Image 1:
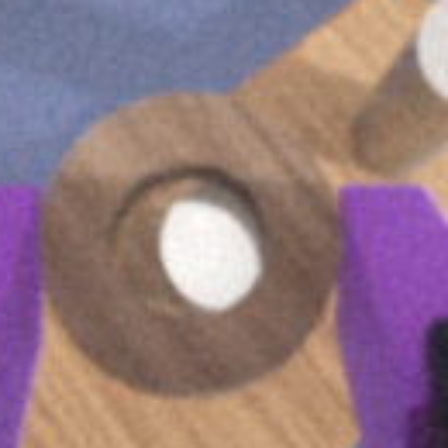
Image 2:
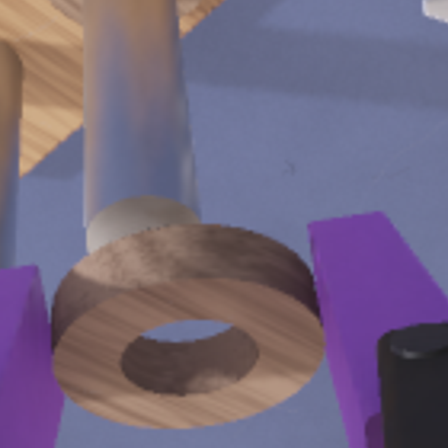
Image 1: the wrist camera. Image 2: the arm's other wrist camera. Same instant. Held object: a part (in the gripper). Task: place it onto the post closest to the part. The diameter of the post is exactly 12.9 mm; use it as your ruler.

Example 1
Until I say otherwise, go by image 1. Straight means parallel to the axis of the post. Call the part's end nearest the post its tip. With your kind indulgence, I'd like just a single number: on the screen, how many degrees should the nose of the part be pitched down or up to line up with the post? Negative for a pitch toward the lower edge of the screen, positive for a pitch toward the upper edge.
+7°
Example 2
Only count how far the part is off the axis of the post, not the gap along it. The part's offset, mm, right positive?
-4 mm
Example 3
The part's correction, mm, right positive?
4 mm
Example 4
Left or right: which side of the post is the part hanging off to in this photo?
left
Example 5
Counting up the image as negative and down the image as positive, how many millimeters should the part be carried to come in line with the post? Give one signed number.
-1 mm
